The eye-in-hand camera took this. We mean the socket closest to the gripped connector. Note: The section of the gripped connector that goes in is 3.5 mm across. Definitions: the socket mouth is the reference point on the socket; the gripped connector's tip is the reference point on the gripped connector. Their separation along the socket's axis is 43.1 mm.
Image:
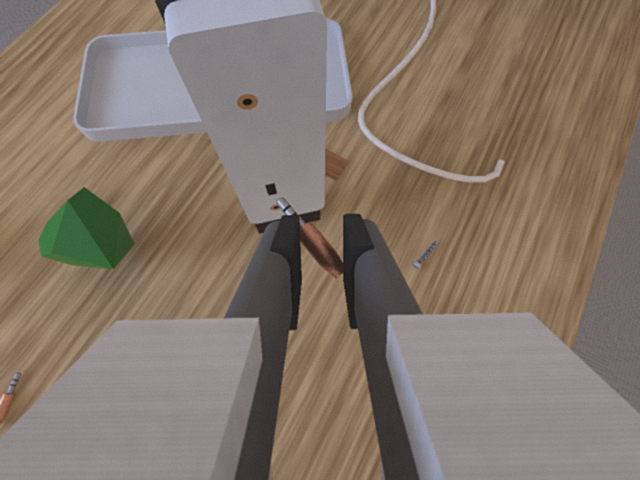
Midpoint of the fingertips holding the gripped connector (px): [321, 249]
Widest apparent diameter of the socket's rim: 10 px
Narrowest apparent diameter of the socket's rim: 7 px

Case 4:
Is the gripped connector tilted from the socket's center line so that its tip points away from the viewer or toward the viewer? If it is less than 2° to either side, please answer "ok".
Toward
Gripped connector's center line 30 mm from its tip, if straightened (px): [297, 277]
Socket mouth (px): [247, 102]
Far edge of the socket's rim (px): [248, 105]
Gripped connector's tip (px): [279, 199]

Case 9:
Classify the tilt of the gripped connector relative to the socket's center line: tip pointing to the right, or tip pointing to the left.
Left

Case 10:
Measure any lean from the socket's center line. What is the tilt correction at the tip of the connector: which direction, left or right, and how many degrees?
Right, 26°
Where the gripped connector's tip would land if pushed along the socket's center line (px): [258, 106]
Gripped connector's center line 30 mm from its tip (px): [332, 263]
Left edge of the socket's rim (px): [242, 102]

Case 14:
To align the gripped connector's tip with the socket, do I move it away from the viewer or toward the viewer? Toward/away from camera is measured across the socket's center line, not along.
Toward

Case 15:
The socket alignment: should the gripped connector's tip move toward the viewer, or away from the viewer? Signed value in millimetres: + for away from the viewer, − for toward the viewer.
-4
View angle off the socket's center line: 47°
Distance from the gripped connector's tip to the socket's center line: 5 mm
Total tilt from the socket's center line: 27°
